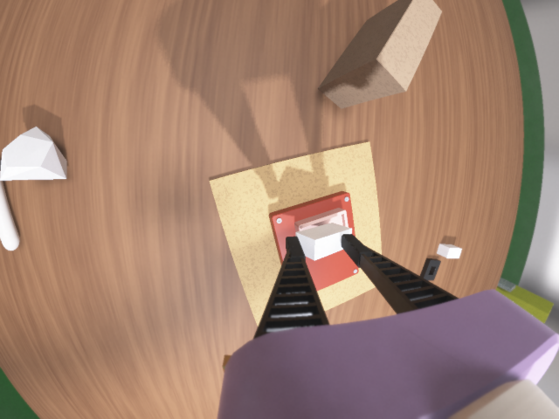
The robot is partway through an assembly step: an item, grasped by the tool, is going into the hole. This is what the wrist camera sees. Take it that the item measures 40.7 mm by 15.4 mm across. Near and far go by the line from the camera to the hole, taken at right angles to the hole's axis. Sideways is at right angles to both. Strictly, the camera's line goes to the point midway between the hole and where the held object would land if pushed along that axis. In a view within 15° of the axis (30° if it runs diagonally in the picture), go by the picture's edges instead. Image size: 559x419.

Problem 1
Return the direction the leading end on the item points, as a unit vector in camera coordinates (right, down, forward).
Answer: [-0.59, -0.19, 0.79]
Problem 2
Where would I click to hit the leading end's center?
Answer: (314,236)
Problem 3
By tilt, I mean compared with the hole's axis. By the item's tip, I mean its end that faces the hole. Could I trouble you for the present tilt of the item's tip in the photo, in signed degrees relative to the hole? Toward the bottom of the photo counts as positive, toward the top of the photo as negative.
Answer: +10°
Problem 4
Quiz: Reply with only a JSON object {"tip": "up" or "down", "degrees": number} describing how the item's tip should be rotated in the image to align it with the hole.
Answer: {"tip": "up", "degrees": 10}
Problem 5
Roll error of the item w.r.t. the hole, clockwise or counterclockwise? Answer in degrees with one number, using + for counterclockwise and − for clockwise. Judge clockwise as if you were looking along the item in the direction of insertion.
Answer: -12
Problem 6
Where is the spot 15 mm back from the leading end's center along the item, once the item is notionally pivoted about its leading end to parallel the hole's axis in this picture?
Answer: (323,242)
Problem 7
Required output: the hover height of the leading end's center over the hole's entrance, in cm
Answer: 1.34 cm
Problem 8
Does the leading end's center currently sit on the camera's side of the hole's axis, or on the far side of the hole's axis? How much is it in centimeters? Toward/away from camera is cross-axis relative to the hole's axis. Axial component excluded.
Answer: Camera's side, 1.31 cm
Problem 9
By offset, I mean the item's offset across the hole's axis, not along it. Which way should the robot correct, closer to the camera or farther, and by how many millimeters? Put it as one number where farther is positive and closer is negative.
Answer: +13.1 mm
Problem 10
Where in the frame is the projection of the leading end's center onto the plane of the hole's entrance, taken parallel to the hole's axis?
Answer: (308,231)
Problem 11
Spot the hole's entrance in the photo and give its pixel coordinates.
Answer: (325,229)
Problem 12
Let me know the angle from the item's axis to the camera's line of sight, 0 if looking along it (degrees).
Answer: 48 degrees
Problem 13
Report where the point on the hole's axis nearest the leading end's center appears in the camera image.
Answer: (332,233)
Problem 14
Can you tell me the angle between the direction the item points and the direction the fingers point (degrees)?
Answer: 33 degrees
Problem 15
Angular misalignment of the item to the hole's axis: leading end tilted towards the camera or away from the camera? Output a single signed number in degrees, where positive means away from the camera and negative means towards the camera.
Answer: -16
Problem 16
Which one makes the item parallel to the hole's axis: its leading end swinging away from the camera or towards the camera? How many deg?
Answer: Away, 16 degrees
